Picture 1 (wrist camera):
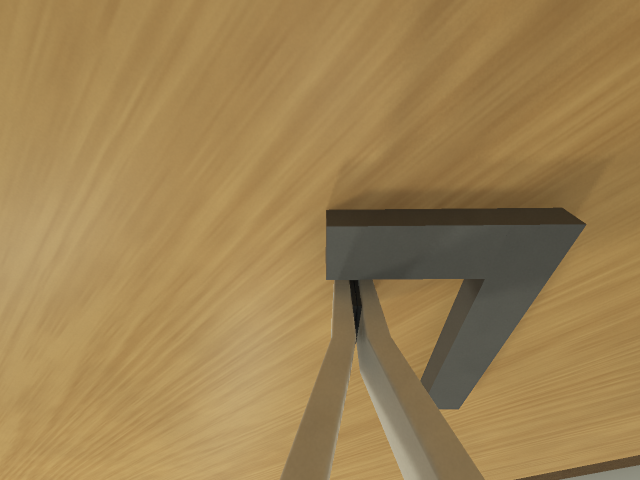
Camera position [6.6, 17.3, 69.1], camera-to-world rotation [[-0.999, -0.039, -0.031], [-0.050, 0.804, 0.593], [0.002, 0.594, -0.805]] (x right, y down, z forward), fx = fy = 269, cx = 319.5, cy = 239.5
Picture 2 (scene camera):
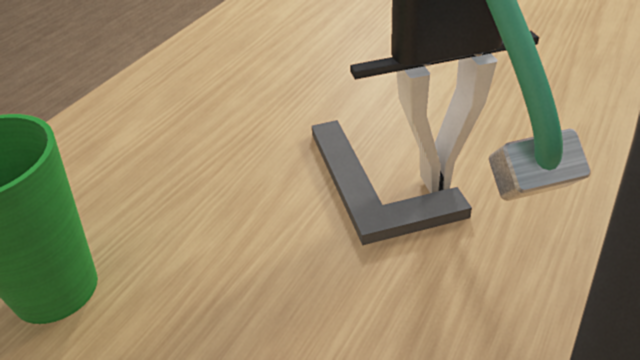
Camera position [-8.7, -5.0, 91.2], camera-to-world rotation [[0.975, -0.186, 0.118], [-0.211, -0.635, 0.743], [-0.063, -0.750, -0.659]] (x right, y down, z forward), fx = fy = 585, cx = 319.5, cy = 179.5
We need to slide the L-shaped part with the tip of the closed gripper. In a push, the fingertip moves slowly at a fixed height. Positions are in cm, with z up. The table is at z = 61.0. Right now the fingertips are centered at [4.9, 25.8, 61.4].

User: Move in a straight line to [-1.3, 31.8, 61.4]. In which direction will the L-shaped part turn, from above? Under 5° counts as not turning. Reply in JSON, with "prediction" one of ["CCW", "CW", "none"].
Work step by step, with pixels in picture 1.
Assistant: The push goes from [350, 296] to [450, 373].
In picture 1, it goes mostly right.
The center of mass is at [456, 314].
The push's line passes below the center of mass.
Pushing right, below the center of mass, turns it counterclockwise.
Answer: {"prediction": "CCW"}

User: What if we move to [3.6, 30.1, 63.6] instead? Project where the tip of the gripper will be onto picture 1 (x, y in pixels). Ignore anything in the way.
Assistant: [373, 399]
